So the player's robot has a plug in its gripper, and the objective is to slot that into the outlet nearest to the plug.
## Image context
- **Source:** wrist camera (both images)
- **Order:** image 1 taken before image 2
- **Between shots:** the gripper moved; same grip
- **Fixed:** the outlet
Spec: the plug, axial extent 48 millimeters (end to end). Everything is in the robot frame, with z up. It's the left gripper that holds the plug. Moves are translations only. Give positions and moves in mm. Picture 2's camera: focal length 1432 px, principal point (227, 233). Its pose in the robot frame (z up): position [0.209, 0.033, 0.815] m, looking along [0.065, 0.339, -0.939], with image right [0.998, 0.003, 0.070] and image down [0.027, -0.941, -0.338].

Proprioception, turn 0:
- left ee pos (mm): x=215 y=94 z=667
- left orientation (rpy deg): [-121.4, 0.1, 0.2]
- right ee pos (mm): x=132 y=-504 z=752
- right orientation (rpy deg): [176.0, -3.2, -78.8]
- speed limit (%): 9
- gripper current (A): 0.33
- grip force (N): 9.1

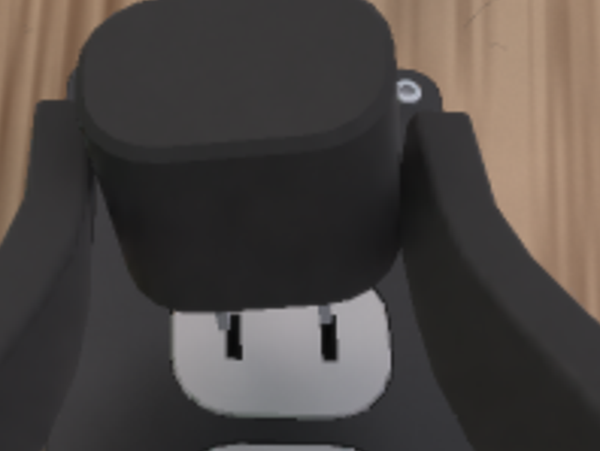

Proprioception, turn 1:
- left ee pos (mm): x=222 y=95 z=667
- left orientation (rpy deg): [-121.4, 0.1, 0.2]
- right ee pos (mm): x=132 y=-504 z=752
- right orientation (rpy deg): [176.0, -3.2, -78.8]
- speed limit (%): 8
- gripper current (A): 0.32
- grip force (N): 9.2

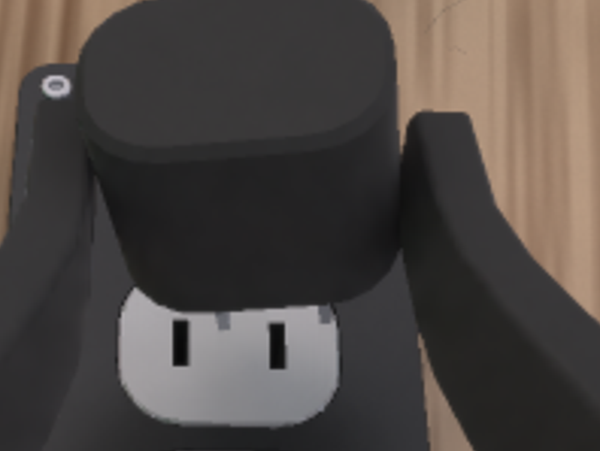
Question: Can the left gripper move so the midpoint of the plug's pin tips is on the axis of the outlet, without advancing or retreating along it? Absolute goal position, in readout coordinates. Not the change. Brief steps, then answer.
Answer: Now at x=222 y=95 z=667
Move by x=-5 y=-1 z=0
x: 222 - 5 = 217
y: 95 - 1 = 94
z: 667 + 0 = 667
Answer: x=217 y=94 z=667
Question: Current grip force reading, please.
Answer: 9.2 N
